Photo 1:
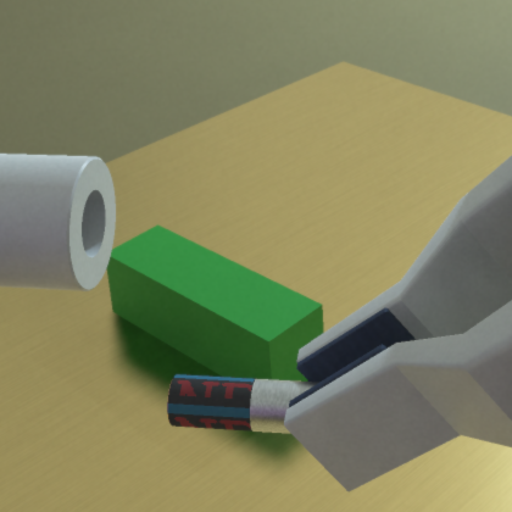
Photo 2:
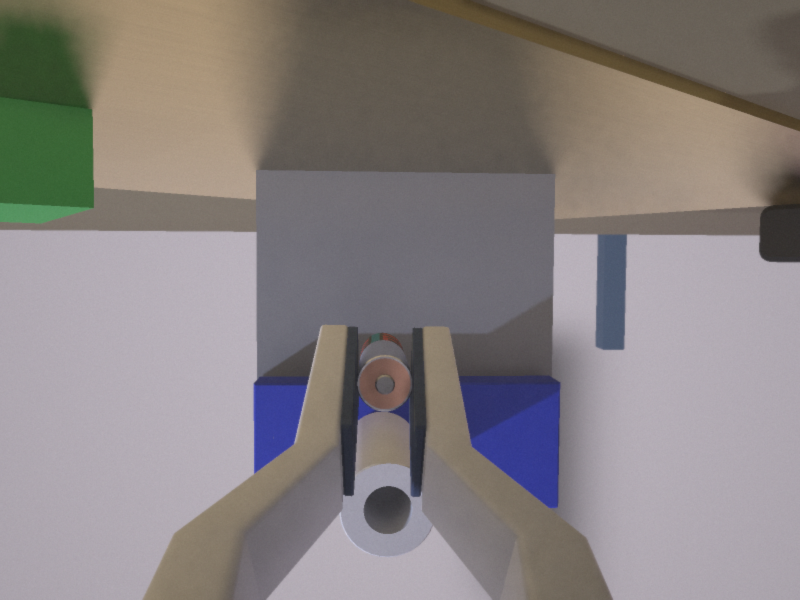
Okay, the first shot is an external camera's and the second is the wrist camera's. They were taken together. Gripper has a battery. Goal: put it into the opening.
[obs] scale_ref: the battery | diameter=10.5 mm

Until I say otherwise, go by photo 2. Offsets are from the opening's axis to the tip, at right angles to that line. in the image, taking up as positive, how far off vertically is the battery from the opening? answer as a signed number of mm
+44 mm
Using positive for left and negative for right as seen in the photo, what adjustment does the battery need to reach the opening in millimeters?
-2 mm
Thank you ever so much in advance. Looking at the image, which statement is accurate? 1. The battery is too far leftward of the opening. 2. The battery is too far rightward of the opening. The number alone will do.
1
